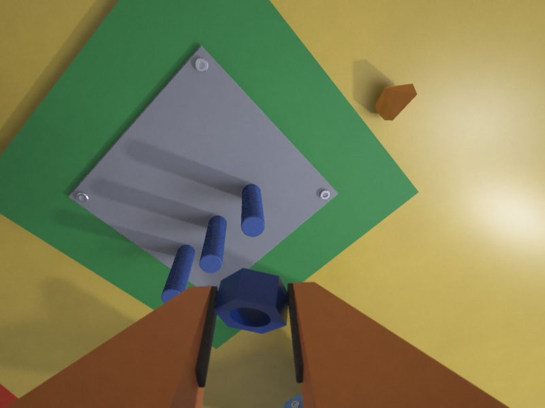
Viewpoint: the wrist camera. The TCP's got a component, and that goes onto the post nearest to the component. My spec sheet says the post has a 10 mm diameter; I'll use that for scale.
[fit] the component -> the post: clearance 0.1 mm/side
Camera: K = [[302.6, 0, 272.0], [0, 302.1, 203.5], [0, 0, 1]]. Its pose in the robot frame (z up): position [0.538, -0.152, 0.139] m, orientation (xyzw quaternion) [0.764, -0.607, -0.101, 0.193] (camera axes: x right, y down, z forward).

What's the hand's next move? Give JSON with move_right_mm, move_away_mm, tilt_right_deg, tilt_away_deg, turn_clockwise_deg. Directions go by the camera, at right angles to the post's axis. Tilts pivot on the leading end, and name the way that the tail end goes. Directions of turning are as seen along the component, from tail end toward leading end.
{"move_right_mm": 0.0, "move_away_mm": 7.1, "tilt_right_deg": 11, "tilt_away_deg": -20, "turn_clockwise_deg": 0}

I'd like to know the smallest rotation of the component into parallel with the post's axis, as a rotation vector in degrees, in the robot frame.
[6, 22, 0]

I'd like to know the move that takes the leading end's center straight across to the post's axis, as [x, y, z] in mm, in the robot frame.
[-6.8, -1.9, 0.0]

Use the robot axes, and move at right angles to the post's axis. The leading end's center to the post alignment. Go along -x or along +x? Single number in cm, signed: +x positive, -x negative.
-0.68

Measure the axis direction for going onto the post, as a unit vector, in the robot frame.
[0.00, 0.00, -1.00]
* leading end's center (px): x=255, y=286
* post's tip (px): x=253, y=227
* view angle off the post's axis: 29°
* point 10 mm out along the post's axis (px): x=253, y=240
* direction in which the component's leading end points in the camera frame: [0.12, -0.70, 0.71]
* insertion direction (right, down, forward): [-0.08, -0.42, 0.90]
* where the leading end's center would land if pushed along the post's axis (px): x=252, y=211
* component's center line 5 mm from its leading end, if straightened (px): x=256, y=300
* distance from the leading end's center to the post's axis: 0.71 cm
